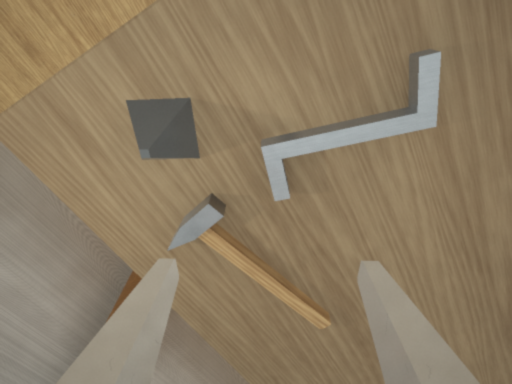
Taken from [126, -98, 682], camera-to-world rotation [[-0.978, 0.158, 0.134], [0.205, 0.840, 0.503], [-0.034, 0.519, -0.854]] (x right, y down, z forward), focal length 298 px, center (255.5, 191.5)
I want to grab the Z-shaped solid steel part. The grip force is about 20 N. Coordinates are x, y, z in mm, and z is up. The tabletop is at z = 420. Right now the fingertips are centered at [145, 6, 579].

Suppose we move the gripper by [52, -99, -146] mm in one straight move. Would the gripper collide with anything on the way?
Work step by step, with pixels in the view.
Path of the gripper's tip: [267, 268] to [174, 39]
Height above the table: 159 mm to 13 mm
Nothing is in the way.
Answer: No
